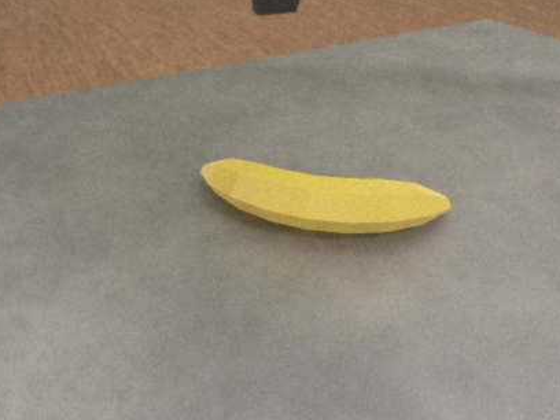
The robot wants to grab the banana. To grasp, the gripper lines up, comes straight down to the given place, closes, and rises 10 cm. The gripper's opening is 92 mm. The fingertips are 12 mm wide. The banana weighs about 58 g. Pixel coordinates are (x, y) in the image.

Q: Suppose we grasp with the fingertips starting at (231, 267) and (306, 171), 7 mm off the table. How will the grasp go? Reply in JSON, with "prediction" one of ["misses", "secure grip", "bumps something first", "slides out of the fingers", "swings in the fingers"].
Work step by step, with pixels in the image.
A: Way in: clear.
The fingers overlap it by 18 mm from their tips.
Width at the pads: 30 mm
Once gripped, the pads press on it about 5° from head-on.
Weight: about 58 g
Center of mass: (313, 196), 19 mm horizontally from the middle of where it's gripped
The pads can hold that.
Answer: {"prediction": "secure grip"}
